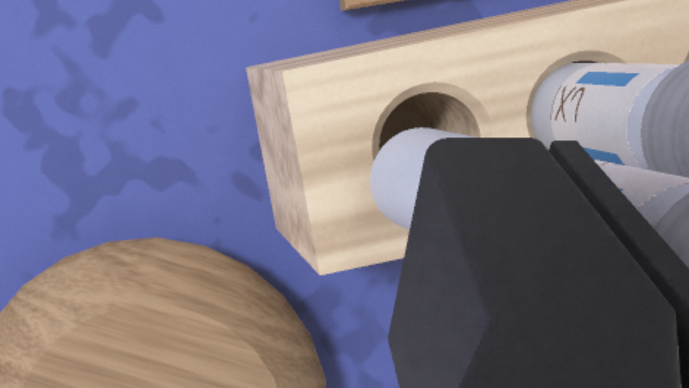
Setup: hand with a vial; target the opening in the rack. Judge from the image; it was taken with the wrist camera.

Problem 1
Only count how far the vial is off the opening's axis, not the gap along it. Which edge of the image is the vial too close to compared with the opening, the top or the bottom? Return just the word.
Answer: bottom
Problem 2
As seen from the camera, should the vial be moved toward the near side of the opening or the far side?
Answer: far
